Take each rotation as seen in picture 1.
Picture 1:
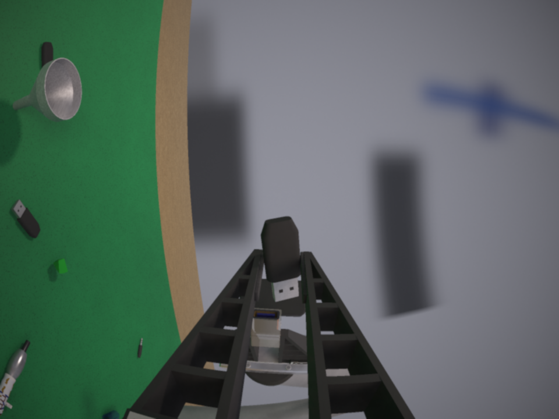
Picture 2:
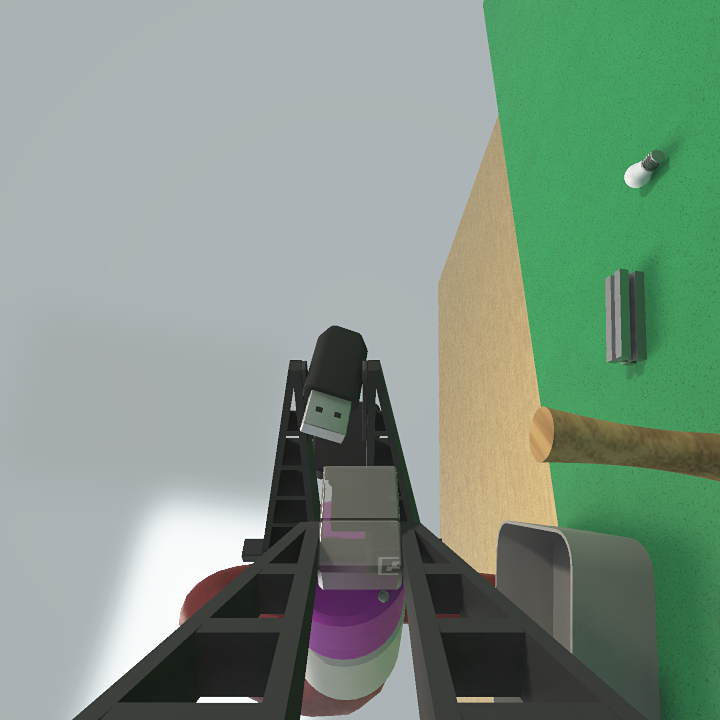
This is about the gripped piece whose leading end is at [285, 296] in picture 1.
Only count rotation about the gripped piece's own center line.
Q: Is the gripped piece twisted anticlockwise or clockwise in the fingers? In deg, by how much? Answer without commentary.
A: 18 degrees anticlockwise

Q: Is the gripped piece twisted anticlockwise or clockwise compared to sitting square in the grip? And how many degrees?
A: 18 degrees anticlockwise
